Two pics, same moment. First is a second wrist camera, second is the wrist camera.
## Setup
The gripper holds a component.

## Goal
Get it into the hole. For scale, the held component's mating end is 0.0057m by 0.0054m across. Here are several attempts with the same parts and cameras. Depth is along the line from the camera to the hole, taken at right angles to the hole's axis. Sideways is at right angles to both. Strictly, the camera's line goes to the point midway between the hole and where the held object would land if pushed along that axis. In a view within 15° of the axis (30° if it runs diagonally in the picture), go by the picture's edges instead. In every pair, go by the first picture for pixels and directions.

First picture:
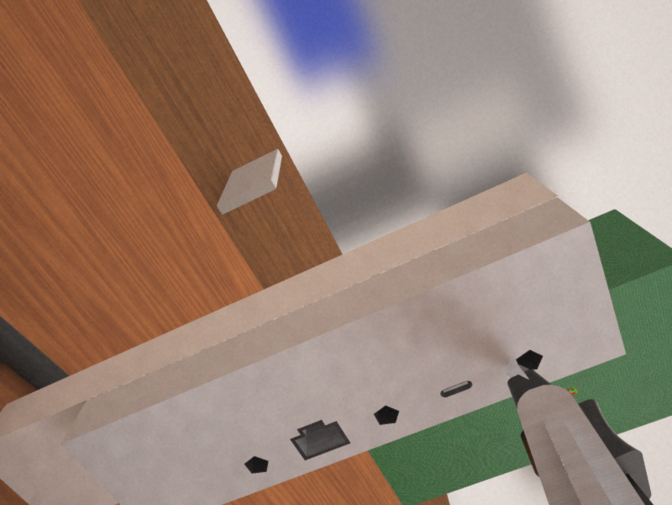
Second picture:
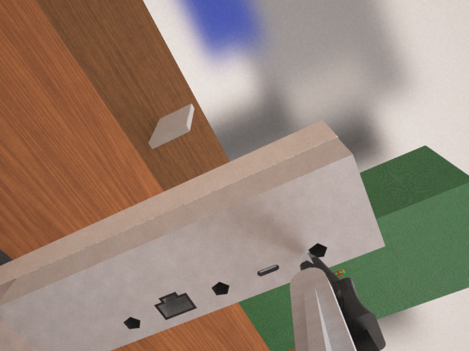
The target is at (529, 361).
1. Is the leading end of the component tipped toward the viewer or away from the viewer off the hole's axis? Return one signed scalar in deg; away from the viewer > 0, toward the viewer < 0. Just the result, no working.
-4

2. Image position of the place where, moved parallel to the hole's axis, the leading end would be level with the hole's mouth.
(509, 363)

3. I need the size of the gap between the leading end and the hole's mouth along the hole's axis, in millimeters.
0.8 mm

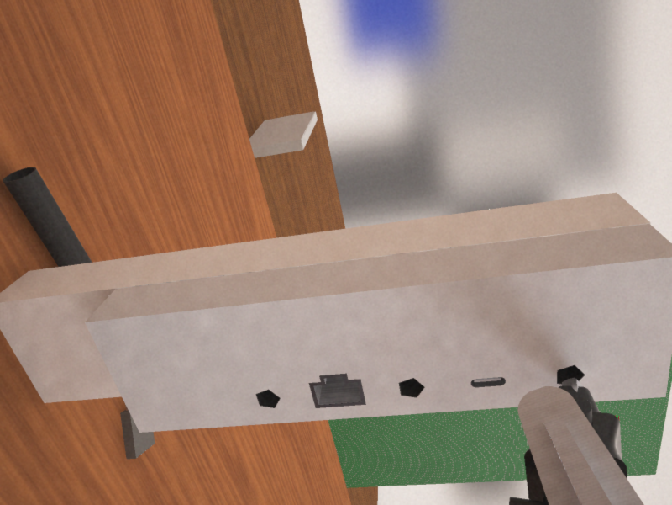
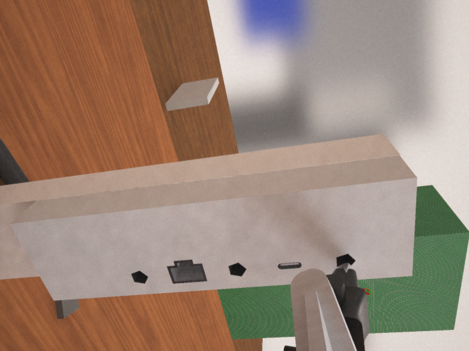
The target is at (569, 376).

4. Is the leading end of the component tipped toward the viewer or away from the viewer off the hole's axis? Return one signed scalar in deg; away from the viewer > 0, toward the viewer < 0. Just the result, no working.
16

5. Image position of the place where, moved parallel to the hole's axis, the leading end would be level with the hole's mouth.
(572, 380)

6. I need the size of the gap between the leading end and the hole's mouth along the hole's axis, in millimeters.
0.6 mm

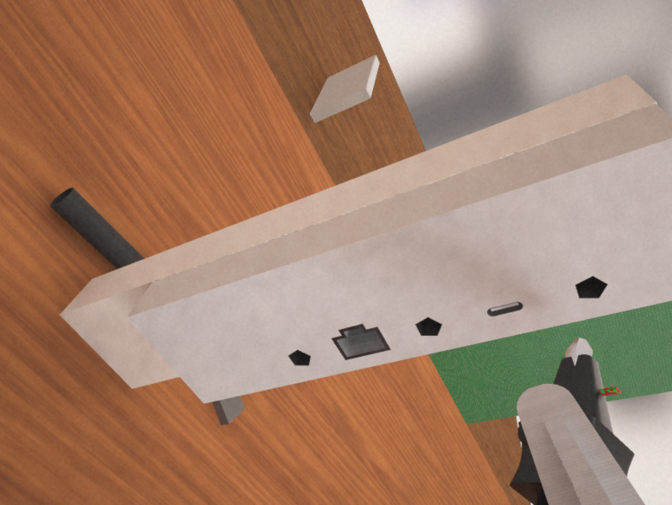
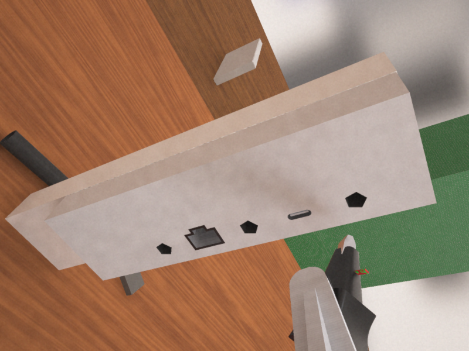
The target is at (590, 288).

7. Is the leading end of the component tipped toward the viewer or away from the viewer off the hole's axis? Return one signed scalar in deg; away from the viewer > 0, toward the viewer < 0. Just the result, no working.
-5

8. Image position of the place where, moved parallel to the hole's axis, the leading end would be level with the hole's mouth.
(574, 322)

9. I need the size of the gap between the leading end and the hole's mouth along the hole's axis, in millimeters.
6.3 mm

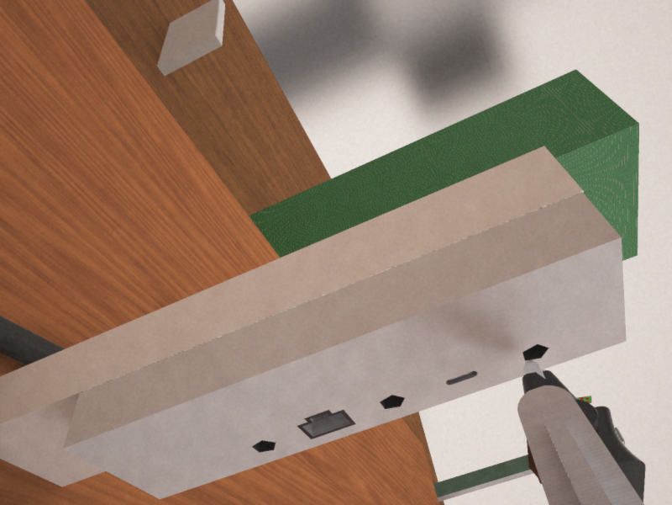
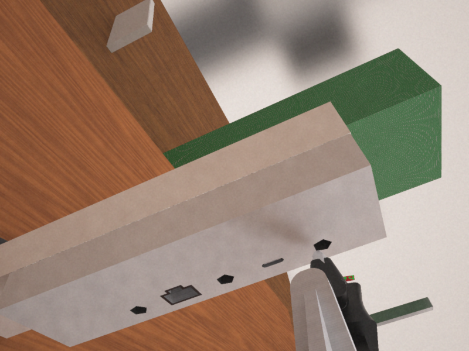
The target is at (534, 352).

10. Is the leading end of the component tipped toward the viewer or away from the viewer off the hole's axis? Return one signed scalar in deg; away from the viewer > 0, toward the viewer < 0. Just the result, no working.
17

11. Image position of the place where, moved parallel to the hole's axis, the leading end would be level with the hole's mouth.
(524, 354)

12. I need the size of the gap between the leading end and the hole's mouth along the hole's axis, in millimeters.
3.0 mm

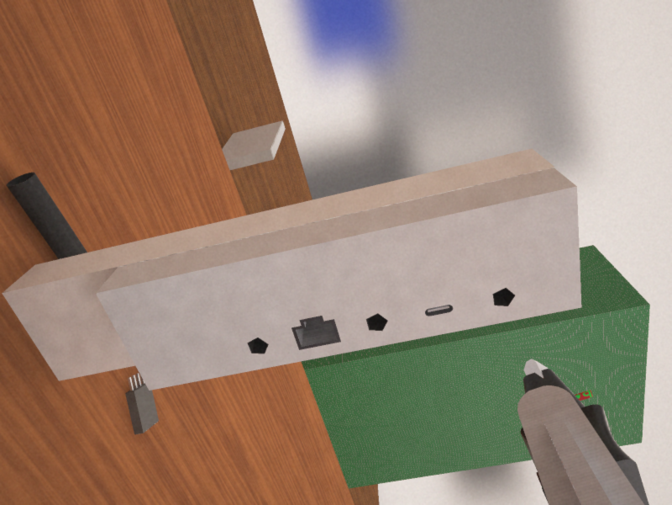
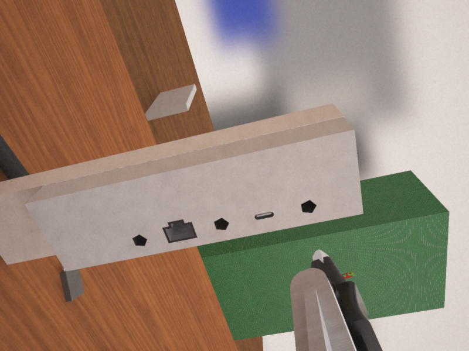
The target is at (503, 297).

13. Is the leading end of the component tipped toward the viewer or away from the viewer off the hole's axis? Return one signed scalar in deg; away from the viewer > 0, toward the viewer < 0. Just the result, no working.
-1

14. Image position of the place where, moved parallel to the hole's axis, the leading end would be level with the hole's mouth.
(498, 298)

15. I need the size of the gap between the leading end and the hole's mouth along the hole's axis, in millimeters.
29.7 mm

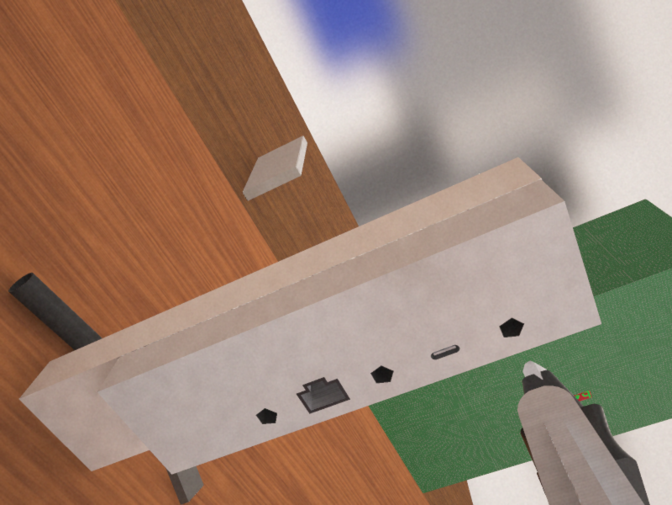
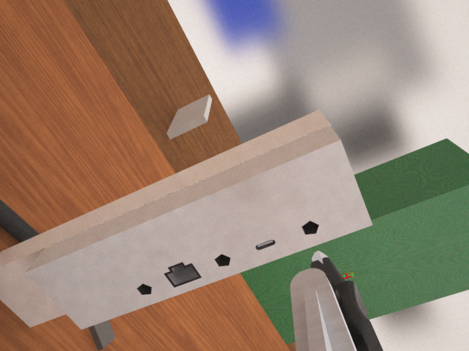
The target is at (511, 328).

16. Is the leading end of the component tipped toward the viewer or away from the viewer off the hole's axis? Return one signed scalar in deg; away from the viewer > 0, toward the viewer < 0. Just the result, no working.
0

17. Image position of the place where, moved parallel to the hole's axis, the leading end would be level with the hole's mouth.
(511, 328)

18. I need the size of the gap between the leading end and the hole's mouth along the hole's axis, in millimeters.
15.4 mm
